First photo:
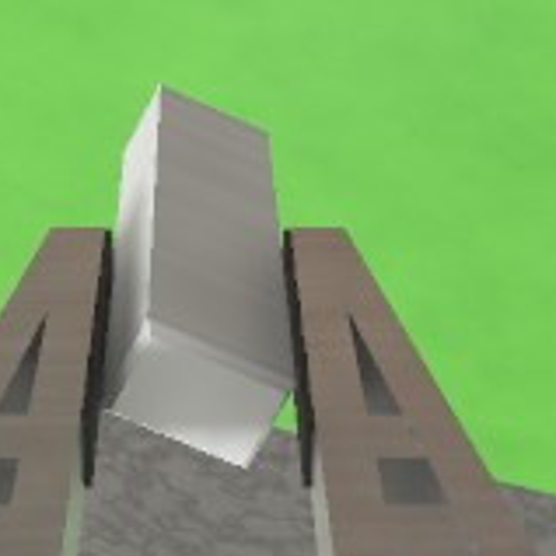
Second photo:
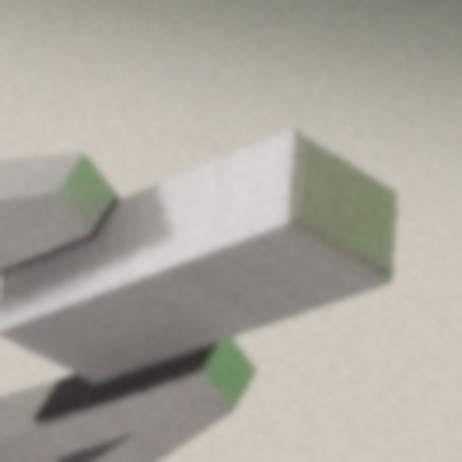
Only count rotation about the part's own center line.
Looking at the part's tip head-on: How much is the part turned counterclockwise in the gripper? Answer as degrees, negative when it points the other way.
26.2
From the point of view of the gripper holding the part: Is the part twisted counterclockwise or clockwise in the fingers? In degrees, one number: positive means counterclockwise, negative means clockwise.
-26.2
